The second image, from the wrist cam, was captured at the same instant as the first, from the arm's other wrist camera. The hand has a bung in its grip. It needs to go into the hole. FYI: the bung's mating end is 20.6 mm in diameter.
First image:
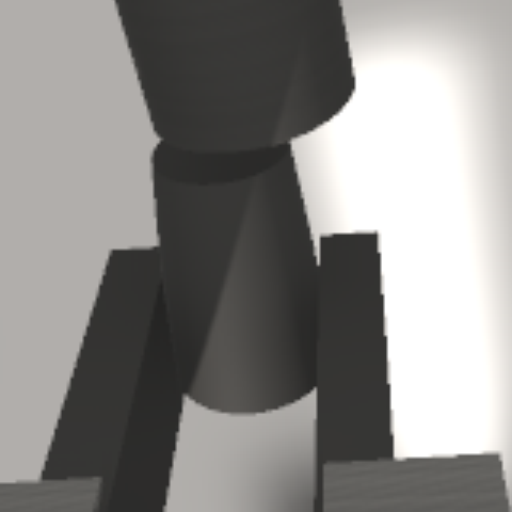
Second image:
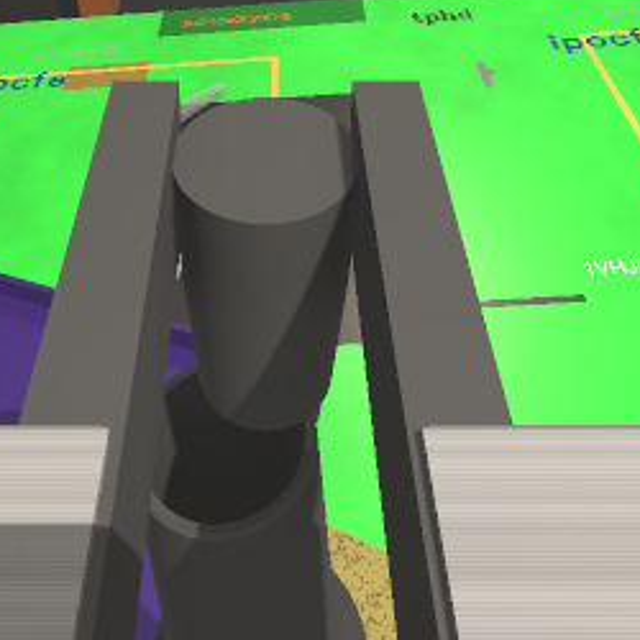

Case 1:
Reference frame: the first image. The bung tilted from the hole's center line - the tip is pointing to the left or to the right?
right
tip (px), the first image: (220, 149)
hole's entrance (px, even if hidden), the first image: (254, 102)
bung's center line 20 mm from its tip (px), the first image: (241, 280)
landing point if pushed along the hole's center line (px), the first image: (206, 96)
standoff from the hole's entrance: 7.4 mm
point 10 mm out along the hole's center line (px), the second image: (214, 381)

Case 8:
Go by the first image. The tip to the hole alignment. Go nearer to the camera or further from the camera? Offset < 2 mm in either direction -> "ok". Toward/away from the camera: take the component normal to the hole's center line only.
nearer

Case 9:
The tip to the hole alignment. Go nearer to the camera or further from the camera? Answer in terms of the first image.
nearer
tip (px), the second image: (265, 366)
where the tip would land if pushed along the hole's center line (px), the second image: (270, 407)
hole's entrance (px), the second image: (223, 437)
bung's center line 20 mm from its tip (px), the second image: (265, 247)

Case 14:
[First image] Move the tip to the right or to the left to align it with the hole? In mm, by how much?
right, 5.3 mm

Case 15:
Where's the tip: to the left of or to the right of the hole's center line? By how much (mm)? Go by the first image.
left, 5.3 mm
